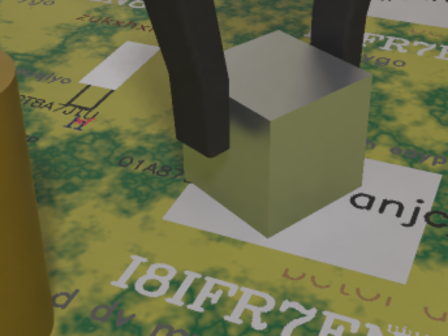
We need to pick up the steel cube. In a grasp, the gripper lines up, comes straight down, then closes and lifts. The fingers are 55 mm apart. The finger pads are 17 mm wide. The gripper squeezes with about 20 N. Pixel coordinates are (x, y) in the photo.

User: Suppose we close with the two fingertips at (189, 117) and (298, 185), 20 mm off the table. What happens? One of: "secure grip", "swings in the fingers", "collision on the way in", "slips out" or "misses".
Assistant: secure grip
